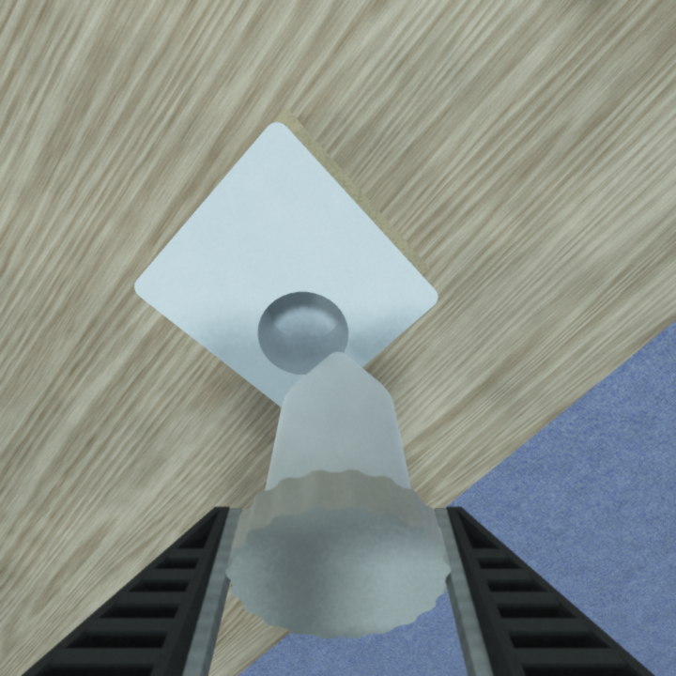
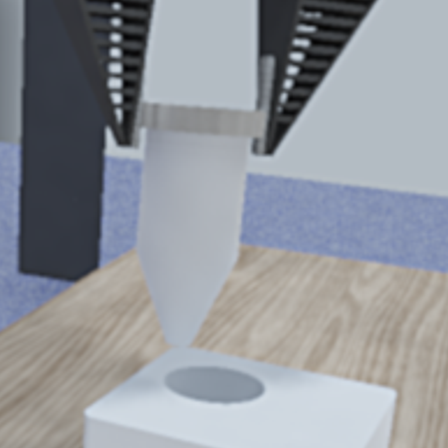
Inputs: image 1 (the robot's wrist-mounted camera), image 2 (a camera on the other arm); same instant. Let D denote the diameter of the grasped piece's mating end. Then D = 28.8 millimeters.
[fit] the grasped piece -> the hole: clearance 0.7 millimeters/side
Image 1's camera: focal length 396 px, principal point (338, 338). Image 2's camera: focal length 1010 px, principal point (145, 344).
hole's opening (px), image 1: (303, 335)
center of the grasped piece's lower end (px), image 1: (338, 361)
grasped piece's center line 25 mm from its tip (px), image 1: (338, 414)
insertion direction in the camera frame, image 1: [-0.05, -0.41, 0.91]
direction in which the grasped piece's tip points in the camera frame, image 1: [0.00, -0.48, 0.88]
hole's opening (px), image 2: (214, 384)
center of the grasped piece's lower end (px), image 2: (178, 342)
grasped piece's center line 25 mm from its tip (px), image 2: (186, 257)
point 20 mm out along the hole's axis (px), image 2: (220, 319)
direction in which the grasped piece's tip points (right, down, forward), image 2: [-0.08, 0.97, 0.24]
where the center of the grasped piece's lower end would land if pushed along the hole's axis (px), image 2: (175, 382)
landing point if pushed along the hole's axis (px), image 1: (336, 345)

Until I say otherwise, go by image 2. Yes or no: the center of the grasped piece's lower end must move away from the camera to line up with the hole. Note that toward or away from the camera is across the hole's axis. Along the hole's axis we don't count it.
yes

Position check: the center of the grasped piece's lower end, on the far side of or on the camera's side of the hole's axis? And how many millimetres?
1.2 mm to the camera's side

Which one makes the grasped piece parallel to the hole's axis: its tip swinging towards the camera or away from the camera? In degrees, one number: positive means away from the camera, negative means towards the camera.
5.3
